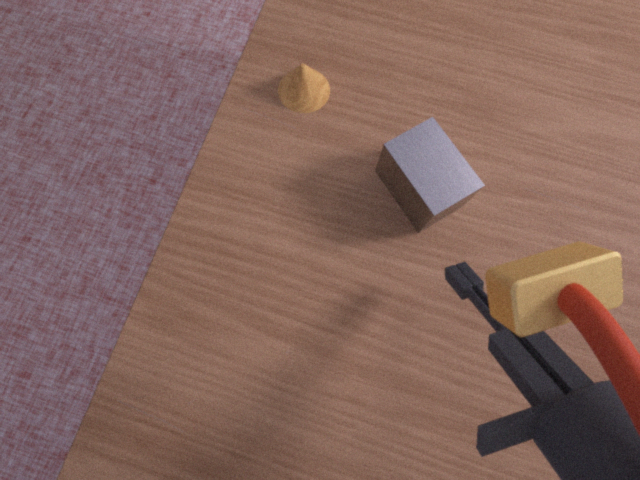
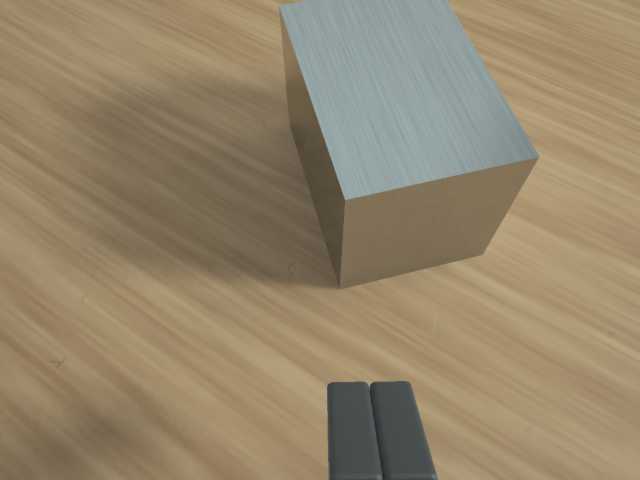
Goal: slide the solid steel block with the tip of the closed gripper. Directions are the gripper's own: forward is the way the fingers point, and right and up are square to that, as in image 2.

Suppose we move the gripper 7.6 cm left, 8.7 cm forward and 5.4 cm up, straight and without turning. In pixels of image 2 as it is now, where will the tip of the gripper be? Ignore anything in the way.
[126, 115]

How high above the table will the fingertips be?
2.4 cm

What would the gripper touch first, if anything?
Nothing

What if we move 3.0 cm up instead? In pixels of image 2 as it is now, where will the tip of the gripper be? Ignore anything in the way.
[371, 279]

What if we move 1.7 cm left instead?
[293, 406]

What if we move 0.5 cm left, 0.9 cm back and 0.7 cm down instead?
[347, 462]

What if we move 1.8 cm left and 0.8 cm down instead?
[287, 437]
